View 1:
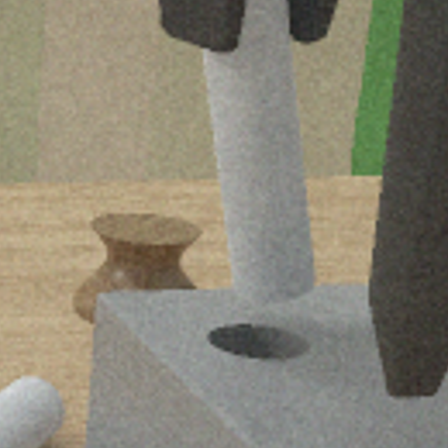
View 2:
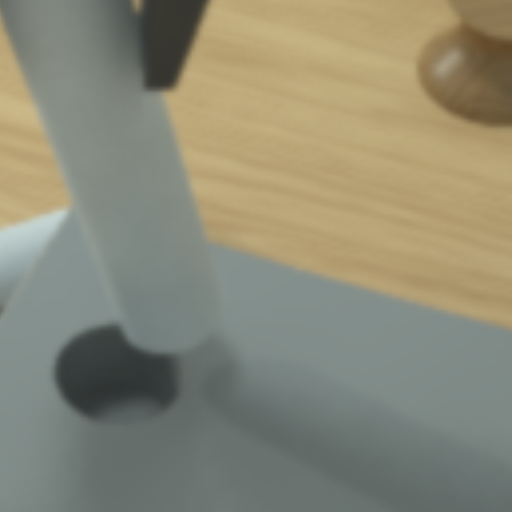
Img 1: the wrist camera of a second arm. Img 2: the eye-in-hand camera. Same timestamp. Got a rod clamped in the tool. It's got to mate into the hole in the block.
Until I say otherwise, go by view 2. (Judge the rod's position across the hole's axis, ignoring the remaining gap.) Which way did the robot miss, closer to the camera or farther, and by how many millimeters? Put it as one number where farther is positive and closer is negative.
+4.9 mm

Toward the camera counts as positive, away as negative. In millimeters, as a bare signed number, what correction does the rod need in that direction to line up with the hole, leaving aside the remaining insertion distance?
4.9

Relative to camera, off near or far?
Far

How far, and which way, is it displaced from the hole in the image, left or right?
6.6 mm right

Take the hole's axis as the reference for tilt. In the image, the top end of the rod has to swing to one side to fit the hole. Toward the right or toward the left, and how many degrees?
Toward the right, 17°

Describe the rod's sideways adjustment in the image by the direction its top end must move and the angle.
Right, 17°

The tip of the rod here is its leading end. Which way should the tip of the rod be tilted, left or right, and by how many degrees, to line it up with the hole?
Left, 17 degrees
